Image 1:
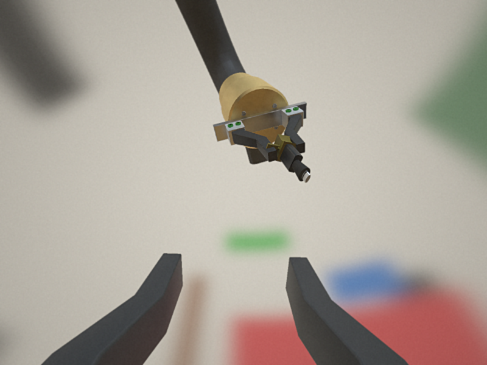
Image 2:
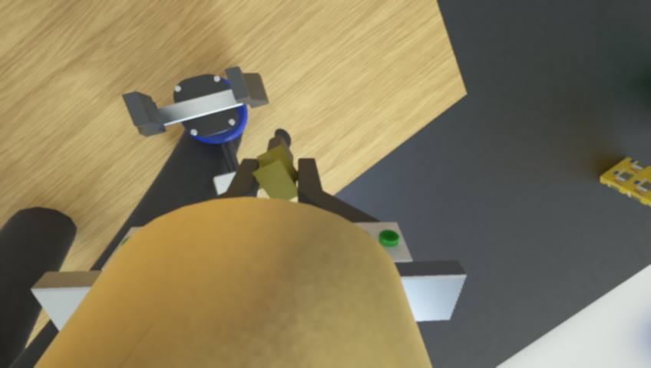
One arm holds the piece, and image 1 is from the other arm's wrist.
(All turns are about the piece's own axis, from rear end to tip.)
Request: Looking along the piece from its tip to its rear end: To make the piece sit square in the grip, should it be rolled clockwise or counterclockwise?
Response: Counterclockwise
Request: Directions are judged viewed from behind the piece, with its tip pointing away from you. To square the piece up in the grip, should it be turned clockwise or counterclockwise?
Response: Clockwise
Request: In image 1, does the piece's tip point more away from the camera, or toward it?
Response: Toward
